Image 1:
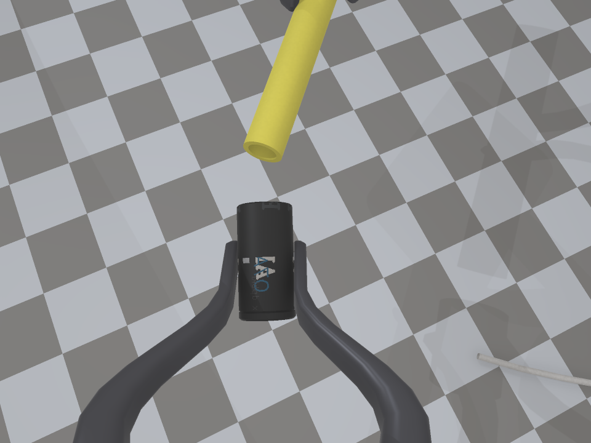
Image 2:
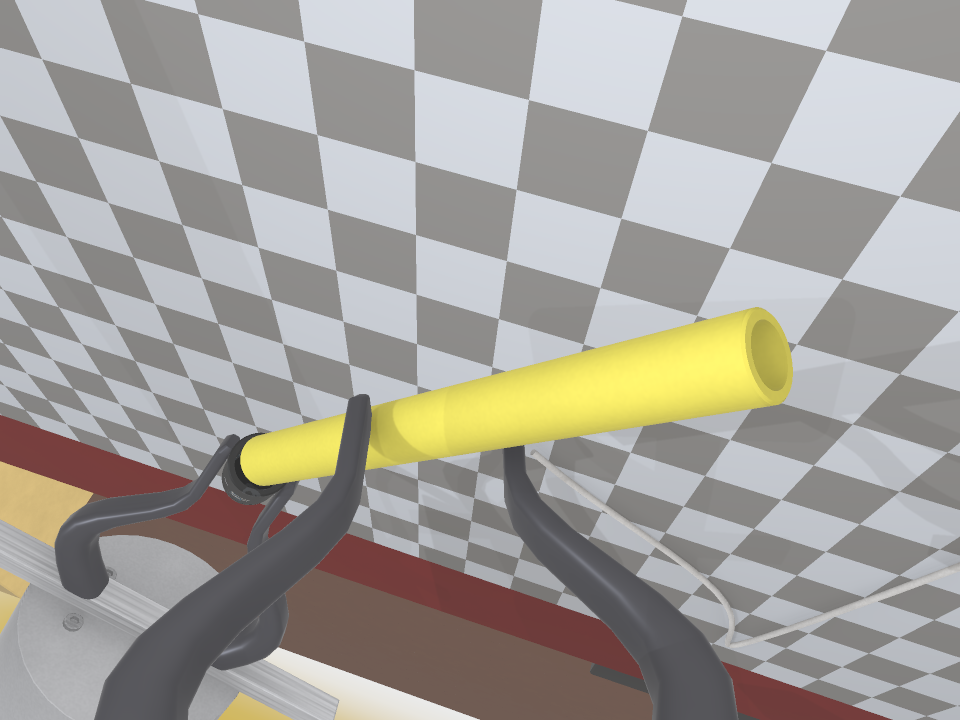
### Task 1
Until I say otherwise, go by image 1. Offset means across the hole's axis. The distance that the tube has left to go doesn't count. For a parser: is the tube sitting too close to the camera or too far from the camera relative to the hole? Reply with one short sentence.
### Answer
It is too close to the camera.

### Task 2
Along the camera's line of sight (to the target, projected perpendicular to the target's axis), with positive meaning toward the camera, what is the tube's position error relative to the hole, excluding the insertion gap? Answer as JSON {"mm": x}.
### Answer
{"mm": 1.0}

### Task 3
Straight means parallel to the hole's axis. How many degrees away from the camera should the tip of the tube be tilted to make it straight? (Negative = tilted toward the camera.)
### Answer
10°

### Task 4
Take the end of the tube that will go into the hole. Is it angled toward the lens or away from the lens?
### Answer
Toward the lens

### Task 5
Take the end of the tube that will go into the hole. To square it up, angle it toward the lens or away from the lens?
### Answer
Away from the lens

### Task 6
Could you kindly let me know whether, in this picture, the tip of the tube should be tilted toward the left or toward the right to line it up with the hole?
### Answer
The tip should be tilted toward the right.
